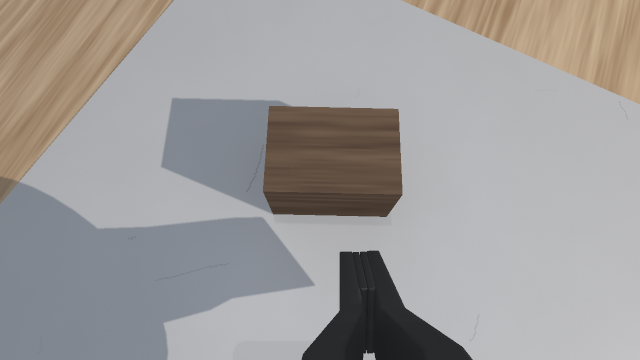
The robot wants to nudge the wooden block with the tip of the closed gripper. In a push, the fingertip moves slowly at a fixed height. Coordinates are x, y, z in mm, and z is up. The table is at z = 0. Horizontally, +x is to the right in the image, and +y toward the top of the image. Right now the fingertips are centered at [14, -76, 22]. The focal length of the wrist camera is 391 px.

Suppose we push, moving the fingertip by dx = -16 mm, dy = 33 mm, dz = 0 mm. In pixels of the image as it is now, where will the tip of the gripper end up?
[310, 185]

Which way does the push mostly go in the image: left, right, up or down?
up

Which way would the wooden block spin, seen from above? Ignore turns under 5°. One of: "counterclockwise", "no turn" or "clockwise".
clockwise
